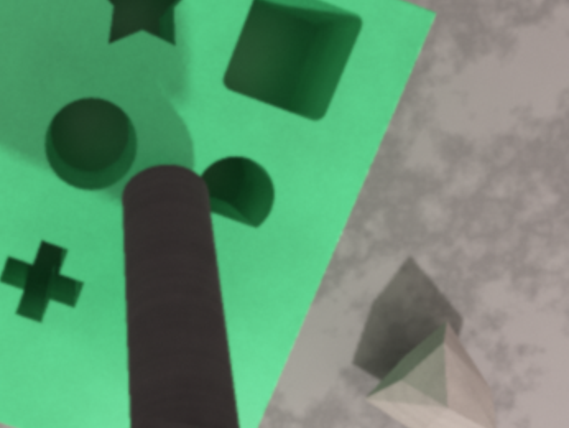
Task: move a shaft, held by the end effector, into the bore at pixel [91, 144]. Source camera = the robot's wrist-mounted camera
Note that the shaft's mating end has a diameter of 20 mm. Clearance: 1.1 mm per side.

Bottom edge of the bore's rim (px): (90, 190)
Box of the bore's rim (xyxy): [44, 97, 137, 190]
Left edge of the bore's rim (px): (44, 144)
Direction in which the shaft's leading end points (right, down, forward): [0.02, -0.73, 0.69]
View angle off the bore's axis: 5°
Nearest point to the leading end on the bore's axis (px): (91, 148)
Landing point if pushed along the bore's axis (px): (161, 191)
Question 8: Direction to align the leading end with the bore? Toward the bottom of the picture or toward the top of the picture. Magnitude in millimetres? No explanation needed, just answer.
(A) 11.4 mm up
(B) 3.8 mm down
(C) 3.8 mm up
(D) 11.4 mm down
A
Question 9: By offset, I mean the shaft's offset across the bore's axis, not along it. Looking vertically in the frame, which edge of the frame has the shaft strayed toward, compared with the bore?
The bottom edge
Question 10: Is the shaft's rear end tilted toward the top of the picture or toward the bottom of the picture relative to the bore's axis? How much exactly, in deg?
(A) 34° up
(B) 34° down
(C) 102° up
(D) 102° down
B
